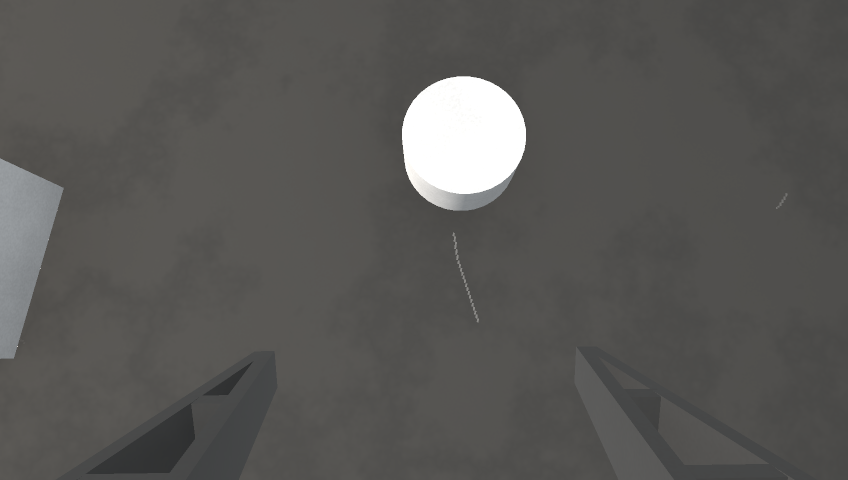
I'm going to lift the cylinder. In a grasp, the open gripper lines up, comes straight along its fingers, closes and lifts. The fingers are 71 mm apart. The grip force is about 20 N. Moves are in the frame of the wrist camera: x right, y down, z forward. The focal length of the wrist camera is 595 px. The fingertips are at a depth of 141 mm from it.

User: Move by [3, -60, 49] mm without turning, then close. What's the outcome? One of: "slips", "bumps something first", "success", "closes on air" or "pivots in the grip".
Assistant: success

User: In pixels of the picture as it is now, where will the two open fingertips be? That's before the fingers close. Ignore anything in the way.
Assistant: [322, 149] and [544, 146]
